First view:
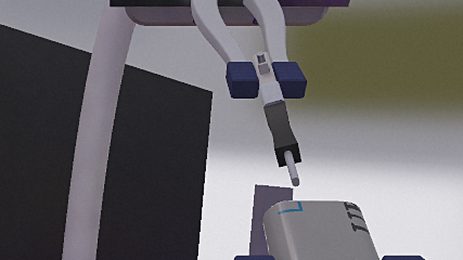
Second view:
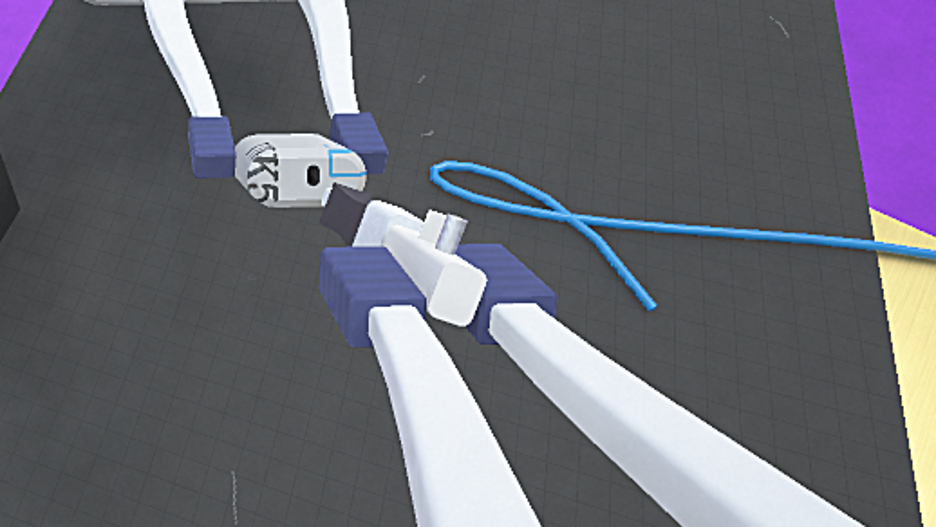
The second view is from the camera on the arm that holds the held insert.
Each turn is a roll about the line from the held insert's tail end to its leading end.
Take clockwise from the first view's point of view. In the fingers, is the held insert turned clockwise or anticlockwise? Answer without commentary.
anticlockwise
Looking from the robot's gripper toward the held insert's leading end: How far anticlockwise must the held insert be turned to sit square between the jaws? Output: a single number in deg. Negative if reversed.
+20
